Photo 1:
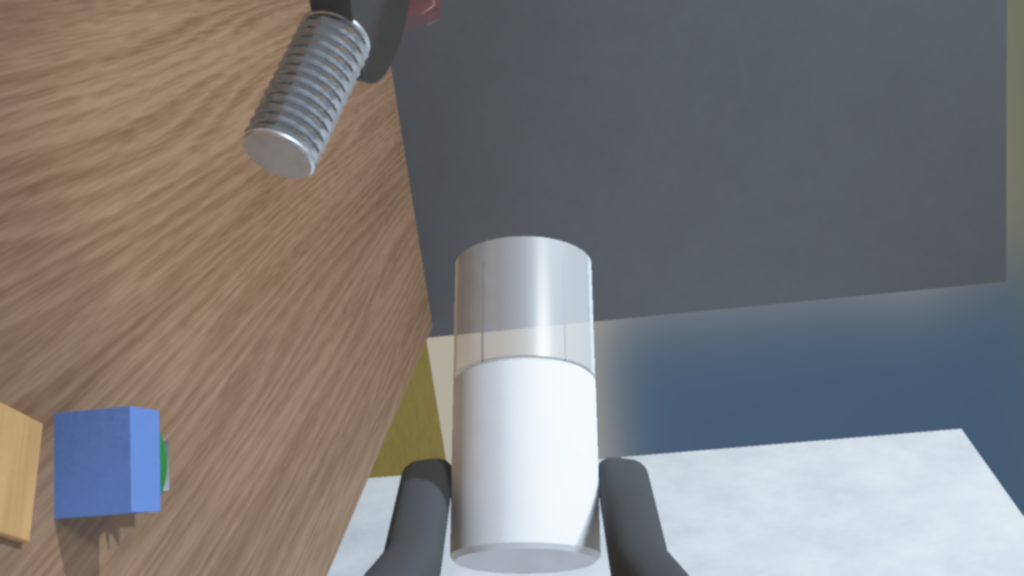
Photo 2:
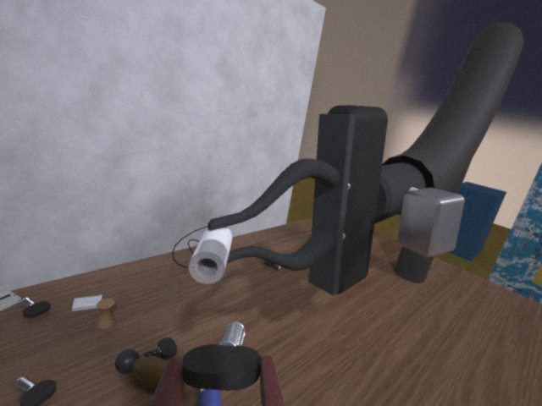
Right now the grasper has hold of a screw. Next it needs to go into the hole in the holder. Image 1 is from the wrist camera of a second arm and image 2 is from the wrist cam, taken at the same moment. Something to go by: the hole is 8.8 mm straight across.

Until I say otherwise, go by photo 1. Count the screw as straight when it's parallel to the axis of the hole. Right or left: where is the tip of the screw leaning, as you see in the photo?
left
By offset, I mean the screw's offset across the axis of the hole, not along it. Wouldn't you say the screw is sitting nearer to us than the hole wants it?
Yes
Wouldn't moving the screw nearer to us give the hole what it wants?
No
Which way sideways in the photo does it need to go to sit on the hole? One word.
right
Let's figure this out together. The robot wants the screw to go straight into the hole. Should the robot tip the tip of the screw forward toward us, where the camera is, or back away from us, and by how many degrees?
Back away from us, 3 degrees.
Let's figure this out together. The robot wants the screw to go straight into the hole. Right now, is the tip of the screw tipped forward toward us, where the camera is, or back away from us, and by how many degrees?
Forward toward us, 3 degrees.
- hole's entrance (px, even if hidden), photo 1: [523, 266]
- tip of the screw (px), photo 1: [277, 156]
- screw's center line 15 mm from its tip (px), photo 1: [331, 45]
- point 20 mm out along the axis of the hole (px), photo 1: [522, 107]
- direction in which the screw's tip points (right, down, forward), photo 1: [-0.28, 0.84, -0.47]
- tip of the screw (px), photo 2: [235, 331]
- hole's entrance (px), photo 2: [206, 268]
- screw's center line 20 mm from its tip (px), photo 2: [225, 357]
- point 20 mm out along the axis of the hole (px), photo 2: [196, 298]
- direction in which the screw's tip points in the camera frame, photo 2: [0.05, 0.00, 1.00]
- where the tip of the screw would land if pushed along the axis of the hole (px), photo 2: [236, 319]
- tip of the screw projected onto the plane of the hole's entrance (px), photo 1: [271, 218]
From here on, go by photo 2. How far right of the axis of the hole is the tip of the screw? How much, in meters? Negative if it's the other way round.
0.0165
